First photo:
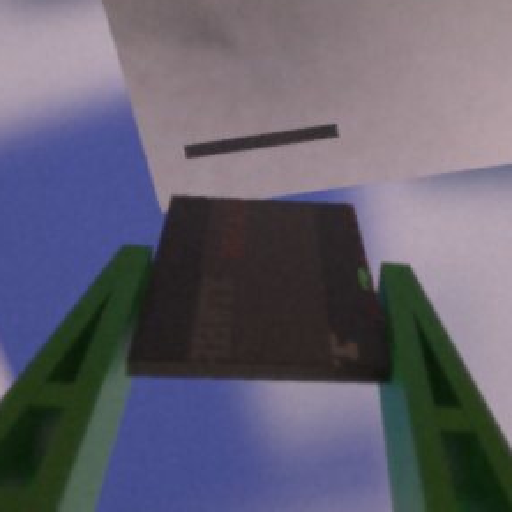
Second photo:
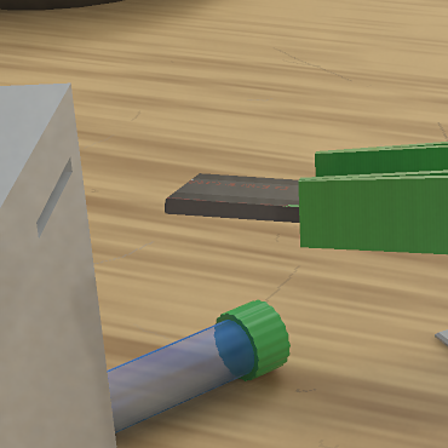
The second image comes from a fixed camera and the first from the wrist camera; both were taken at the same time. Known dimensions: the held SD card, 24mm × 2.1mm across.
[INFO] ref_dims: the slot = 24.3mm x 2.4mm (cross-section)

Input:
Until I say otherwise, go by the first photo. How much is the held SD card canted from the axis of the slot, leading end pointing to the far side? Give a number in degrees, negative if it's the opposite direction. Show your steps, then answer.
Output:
If it were straight, the held SD card would be seen about 33° from end-on
It's seen about 27° from end-on
Its back end leans 33 - 27 = 6° to the near side, so its leading end points to the far side
=> 6
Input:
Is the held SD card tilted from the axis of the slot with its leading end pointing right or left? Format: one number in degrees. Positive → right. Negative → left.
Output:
-2
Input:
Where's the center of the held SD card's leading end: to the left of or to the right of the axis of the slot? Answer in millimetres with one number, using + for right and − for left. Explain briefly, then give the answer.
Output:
Leading end at (263, 205), slot at (260, 141)
Gap along the axis ≈ 18.0 mm
Pushed straight in, it lands at (268, 141)
Its miss has a component of 7.9 px right
Scale that way ≈ 6.4 px/mm
Offset = 7.9 / 6.4 = 1.2 mm
=> 1.2
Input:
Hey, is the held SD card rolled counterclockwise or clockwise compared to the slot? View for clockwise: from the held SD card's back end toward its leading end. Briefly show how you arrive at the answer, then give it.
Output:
Across its leading end, its midline runs from (171, 201) to (352, 210)
Matched to the slot, that would run from (173, 221) to (351, 190)
So it's rolled about 14° clockwise
=> Clockwise
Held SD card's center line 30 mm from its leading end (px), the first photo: (262, 357)
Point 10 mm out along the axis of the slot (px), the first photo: (257, 174)
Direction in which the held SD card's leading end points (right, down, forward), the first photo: [-0.06, -0.30, 0.95]
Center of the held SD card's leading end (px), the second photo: (181, 192)
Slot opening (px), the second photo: (55, 196)
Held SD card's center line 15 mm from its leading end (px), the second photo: (289, 199)
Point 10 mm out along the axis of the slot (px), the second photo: (126, 193)
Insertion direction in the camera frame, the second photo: [-1.00, 0.04, 0.05]
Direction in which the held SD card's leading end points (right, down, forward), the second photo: [-0.99, -0.07, 0.08]
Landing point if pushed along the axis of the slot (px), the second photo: (53, 197)
